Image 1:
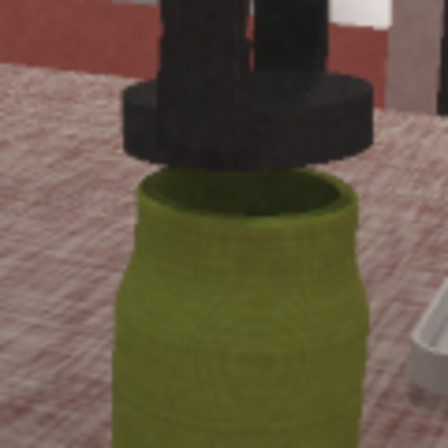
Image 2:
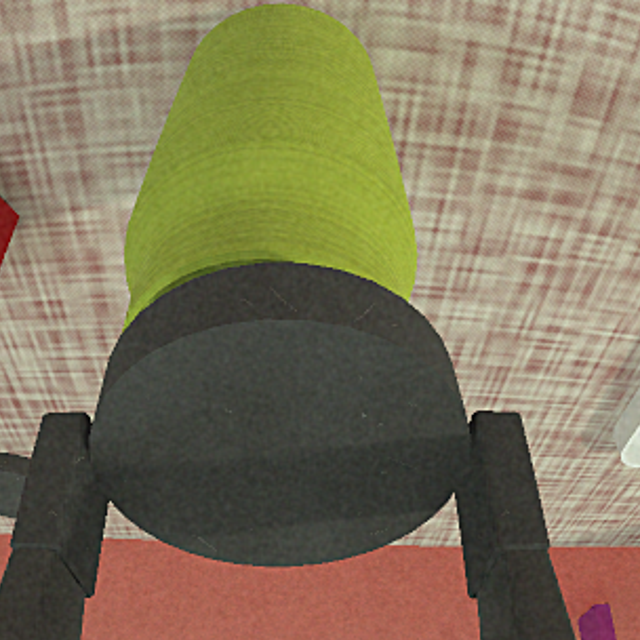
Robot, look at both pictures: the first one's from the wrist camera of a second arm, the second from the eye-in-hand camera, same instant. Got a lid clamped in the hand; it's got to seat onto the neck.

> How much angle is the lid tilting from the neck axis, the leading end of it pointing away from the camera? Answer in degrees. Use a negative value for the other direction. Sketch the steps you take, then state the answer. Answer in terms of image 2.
If it were straight, the lid would be seen about 51° from end-on
It's seen about 46° from end-on
Its rear end leans 51 - 46 = 5° toward the camera, so its leading end points away from the camera
Answer: 5
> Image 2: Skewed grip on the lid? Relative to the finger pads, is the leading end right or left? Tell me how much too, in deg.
Left, 1°
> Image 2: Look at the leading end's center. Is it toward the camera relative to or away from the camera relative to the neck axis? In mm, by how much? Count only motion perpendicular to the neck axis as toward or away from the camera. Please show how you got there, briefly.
Image 2: leading end at (279, 410), neck at (265, 371)
Image 1: leading end at (248, 143), neck at (248, 188)
Let g be the gap along the axis, d the offset away from image 2's camera, and s the offset to the right in image 2
s ≈ 2.5 mm
In image 2 it looks 5.8 mm out along the axis: 0.74 g + 0.68 d - 0.01 s = 5.8
In image 1 it looks 9.6 mm out along the axis: 0.96 g - 0.1 d + 0.27 s = 9.6
Solving: g = 9.2 mm, d = -1.4 mm
Answer: Toward, 1.4 mm
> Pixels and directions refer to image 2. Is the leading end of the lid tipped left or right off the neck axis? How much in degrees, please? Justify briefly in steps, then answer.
Leading end at (279, 410)
10 mm back along its center line: (280, 460)
If it were straight, that would be at (278, 463)
The difference has a component of 1.5 px right
At about 6.98 px/mm, that's 1.5 / 6.98 = 0.2 mm
Its rear end leans asin(0.2 / 10) = 1° that way, so its leading end points left
Answer: Left, 1°
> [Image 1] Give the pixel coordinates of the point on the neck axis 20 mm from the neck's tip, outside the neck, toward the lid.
(252, 97)
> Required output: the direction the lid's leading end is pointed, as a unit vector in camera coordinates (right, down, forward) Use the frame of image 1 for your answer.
[0.05, 0.98, 0.21]
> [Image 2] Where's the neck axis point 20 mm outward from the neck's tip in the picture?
(260, 473)
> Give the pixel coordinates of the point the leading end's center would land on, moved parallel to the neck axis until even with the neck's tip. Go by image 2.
(280, 366)
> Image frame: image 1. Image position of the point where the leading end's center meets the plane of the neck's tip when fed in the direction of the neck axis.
(246, 184)
